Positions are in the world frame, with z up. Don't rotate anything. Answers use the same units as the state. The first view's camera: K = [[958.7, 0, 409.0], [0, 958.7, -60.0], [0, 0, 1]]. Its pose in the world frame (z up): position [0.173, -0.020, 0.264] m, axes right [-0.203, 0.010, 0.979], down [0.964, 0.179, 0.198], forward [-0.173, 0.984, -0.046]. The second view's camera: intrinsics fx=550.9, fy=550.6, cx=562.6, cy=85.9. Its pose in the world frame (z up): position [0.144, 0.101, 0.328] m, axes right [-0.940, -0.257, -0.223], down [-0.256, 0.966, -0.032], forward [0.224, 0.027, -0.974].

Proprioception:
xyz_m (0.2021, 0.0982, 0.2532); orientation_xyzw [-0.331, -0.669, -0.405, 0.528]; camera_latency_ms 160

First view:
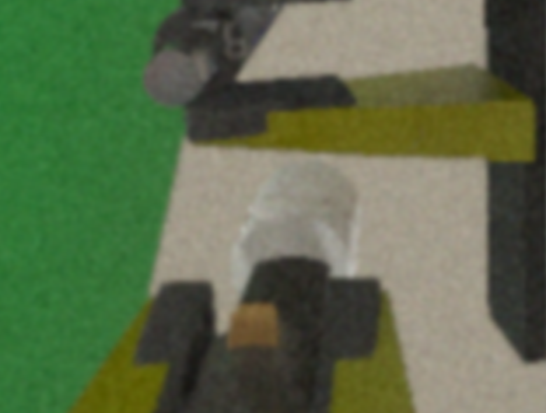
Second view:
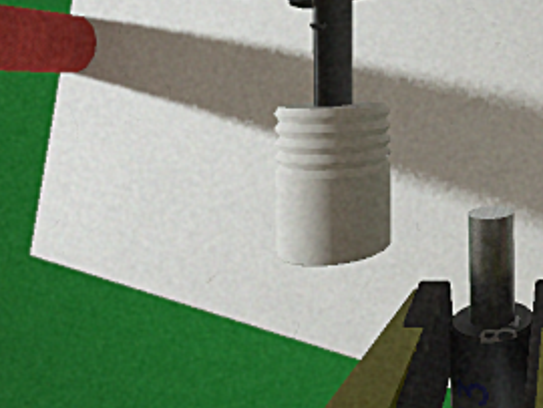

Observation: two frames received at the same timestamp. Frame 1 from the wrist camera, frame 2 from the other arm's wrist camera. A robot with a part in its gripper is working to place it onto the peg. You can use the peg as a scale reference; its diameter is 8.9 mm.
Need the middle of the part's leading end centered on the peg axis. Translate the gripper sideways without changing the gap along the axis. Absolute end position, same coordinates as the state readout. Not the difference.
(0.1865, 0.0919, 0.2286)
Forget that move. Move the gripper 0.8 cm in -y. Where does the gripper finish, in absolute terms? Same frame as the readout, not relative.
(0.2021, 0.0902, 0.2532)
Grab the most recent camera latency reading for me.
160 ms
